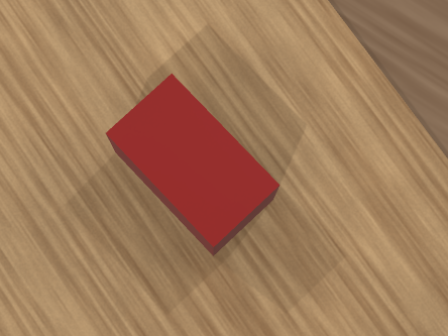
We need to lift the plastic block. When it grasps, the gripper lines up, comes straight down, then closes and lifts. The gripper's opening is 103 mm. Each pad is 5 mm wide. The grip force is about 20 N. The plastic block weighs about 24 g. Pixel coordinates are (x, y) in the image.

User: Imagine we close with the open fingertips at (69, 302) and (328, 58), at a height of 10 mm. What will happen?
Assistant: It's held firmly, and lifts cleanly.
